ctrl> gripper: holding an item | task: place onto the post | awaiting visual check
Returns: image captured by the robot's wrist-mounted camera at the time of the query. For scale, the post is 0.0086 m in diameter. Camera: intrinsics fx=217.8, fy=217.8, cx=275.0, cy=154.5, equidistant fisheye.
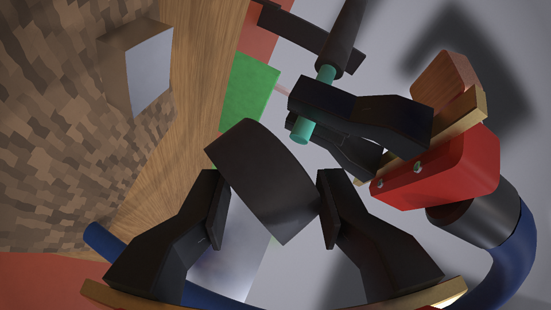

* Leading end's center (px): (281, 166)
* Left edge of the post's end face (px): (289, 135)
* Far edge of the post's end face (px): (296, 142)
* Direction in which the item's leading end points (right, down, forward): [0.76, -0.61, 0.22]
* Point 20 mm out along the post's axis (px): (279, 181)
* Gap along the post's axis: 14 mm
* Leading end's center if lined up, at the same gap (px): (285, 167)
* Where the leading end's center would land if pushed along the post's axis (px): (293, 138)

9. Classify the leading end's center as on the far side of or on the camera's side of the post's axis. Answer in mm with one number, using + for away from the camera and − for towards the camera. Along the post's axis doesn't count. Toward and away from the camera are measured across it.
1

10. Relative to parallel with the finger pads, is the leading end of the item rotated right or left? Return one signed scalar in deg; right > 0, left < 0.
49.8

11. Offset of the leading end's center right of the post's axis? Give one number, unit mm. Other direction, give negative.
-2

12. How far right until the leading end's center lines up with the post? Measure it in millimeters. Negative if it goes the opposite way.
2
